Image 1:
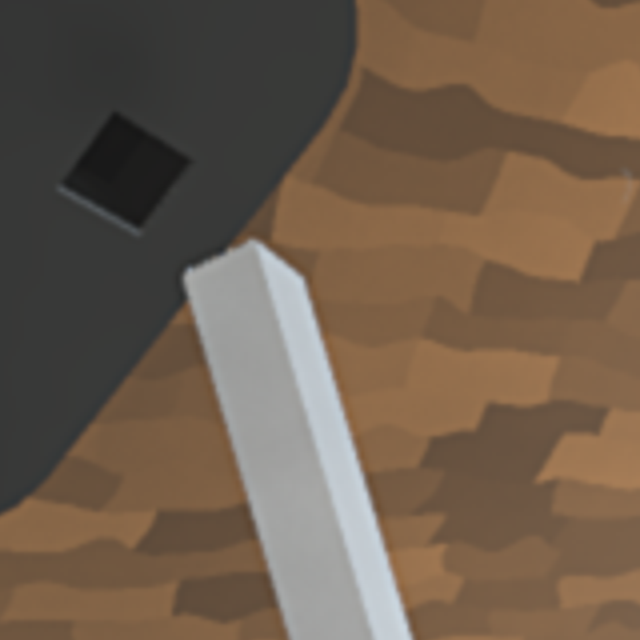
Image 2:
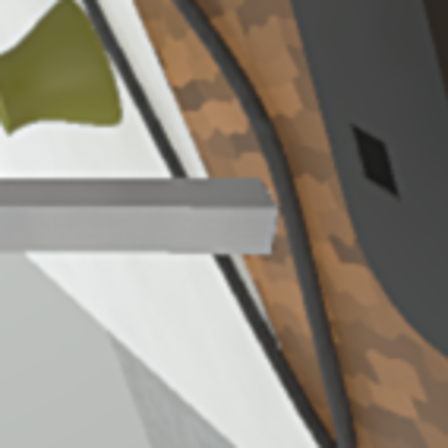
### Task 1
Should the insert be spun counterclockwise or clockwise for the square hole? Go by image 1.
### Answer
Counterclockwise
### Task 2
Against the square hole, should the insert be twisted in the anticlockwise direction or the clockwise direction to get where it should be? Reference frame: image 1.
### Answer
anticlockwise
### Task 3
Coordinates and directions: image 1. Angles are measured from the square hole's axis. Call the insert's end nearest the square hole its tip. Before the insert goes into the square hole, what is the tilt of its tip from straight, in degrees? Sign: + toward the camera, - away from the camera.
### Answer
+15°
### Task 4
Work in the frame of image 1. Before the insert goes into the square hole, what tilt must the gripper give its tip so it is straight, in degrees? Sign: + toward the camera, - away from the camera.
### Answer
-15°
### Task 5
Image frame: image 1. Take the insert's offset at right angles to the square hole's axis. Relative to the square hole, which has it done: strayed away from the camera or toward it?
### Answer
away
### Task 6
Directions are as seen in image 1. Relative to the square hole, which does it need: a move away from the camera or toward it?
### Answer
toward
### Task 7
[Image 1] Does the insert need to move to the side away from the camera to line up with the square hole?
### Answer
No
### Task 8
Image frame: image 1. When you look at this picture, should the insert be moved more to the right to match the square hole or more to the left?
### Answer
left
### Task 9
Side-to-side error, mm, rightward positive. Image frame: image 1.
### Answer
4.3 mm
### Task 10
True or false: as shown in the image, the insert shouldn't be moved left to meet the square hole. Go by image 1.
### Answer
False
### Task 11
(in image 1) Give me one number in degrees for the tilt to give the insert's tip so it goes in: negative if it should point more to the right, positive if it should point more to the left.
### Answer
+15°
